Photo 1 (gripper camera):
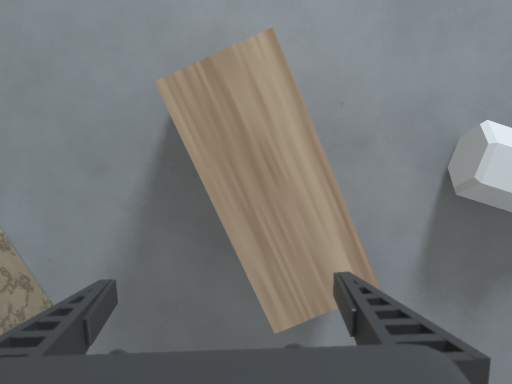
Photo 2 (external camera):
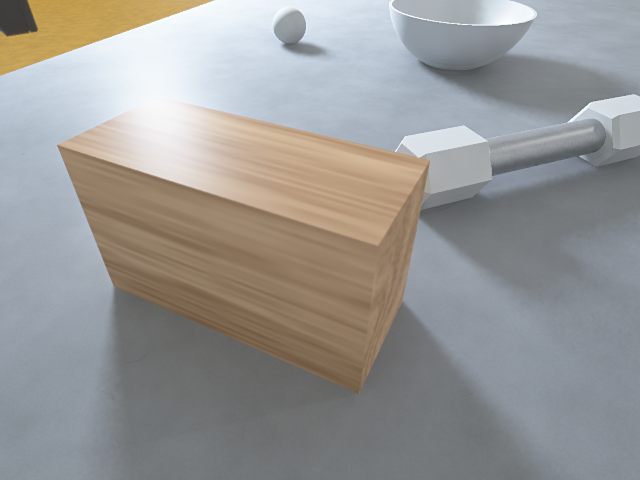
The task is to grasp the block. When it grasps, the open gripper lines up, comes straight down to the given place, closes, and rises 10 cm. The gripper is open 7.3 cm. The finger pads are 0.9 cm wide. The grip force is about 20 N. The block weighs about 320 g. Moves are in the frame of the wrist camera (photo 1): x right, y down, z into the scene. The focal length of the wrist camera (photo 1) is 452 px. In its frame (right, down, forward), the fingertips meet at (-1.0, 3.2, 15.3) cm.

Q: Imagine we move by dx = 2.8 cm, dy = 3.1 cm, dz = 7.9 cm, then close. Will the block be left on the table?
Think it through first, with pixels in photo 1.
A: Open fingertips: (219, 316) and (361, 312)
Their height above the table: 6.1 cm
Way in: clear.
The fingers overlap it by 1.5 cm from their tips.
They meet a corner or a slope.
That's too steep for friction to hold.
Answer: Yes.

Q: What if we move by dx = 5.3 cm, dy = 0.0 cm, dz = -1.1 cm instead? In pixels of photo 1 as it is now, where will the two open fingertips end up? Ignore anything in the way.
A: (275, 298) and (506, 291)

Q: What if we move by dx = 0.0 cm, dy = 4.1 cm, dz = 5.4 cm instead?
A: (153, 353) and (312, 348)

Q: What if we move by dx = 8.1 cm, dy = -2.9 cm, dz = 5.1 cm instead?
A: (331, 202) and (492, 198)

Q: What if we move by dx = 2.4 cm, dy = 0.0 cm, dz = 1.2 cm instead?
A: (193, 284) and (393, 277)
